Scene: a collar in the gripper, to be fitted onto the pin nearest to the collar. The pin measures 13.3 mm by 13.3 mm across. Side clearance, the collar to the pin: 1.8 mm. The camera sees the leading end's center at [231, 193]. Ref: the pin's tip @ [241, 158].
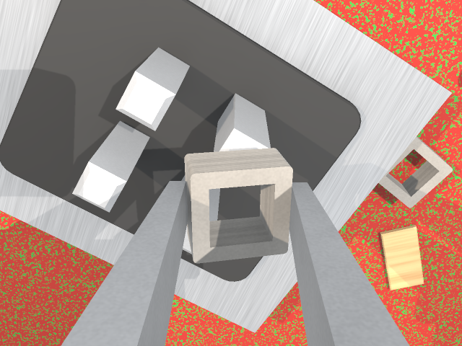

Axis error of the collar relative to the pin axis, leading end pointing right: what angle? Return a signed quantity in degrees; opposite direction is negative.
-12

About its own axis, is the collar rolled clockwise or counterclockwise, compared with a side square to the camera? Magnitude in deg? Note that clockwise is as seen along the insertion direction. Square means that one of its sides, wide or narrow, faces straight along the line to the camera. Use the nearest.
22° clockwise

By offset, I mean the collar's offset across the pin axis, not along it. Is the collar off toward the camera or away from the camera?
away from the camera

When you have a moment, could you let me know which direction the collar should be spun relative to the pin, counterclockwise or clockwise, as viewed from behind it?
Clockwise

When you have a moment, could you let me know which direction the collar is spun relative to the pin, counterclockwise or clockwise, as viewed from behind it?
Counterclockwise

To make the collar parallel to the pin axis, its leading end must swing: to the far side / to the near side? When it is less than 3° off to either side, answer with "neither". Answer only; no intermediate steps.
neither
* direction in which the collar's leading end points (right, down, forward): [-0.20, -0.40, 0.90]
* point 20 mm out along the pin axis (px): [241, 187]
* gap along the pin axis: 13.4 mm
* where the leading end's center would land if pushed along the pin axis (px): [232, 173]
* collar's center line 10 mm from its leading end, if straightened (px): [230, 210]
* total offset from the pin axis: 5.7 mm
